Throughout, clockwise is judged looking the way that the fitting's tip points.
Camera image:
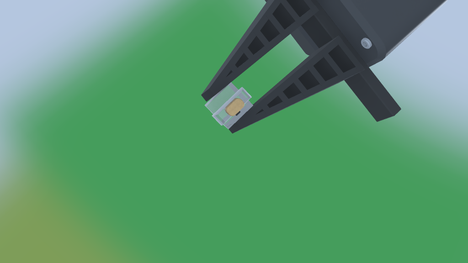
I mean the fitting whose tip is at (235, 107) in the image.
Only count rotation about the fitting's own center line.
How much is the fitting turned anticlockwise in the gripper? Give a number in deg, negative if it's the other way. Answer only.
-5

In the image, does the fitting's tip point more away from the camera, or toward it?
Toward
